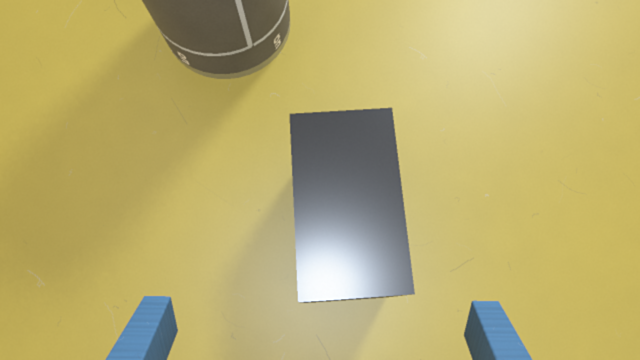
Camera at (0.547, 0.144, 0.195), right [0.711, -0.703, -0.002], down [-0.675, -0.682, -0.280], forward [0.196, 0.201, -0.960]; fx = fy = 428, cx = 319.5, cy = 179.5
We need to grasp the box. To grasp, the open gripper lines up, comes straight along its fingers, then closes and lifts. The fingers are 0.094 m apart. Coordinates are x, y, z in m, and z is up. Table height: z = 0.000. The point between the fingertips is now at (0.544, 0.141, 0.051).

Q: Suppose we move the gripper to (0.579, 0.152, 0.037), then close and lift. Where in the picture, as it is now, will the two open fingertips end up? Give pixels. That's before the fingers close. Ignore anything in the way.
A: (241, 222) and (493, 226)

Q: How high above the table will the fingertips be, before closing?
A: 0.037 m

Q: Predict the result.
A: It's held firmly, and lifts cleanly.
